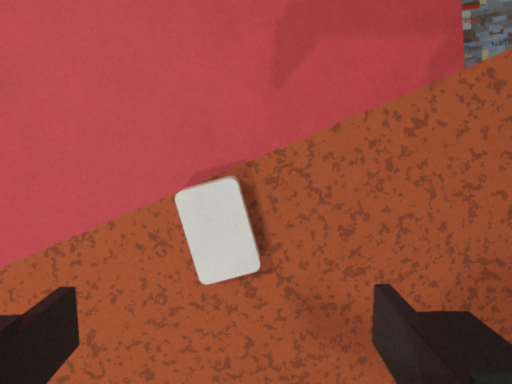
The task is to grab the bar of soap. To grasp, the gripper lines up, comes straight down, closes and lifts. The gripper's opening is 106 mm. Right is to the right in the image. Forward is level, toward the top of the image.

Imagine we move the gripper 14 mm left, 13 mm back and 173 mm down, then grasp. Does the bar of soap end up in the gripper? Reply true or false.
true
